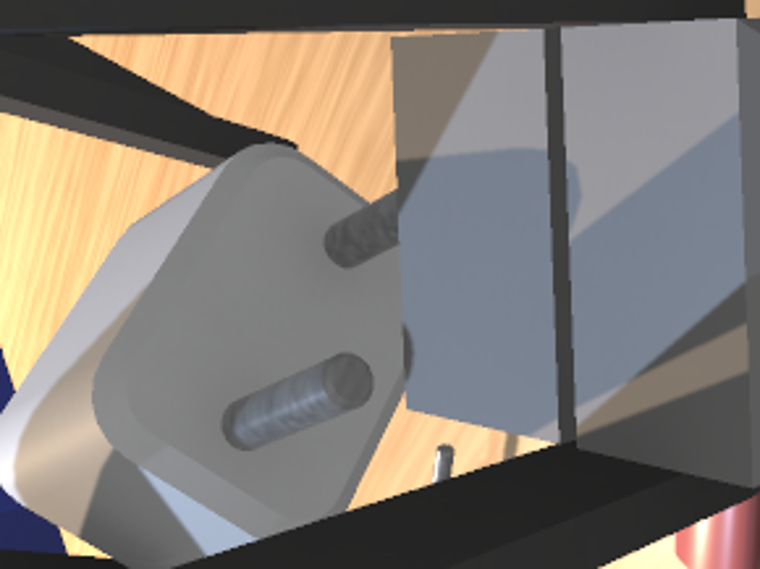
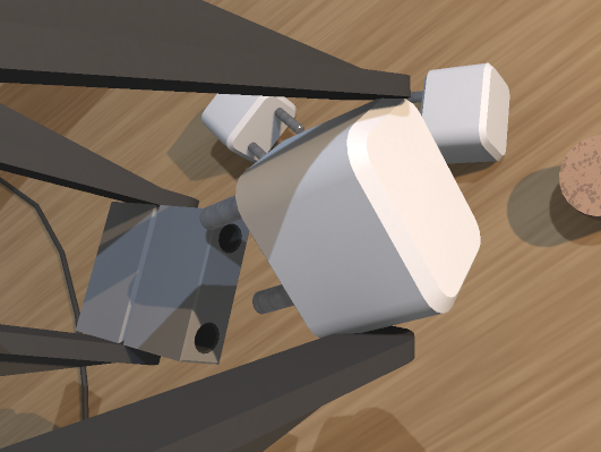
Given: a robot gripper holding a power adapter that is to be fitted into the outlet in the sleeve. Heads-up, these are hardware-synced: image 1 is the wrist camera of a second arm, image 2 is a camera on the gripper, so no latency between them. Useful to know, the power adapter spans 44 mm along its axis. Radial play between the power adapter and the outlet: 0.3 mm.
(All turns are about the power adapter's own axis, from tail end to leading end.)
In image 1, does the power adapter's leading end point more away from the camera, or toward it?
Toward

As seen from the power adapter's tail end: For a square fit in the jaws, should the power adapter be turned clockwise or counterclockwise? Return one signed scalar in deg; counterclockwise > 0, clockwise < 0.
-23

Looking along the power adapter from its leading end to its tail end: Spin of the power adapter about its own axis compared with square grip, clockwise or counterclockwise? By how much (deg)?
Clockwise, 23 degrees
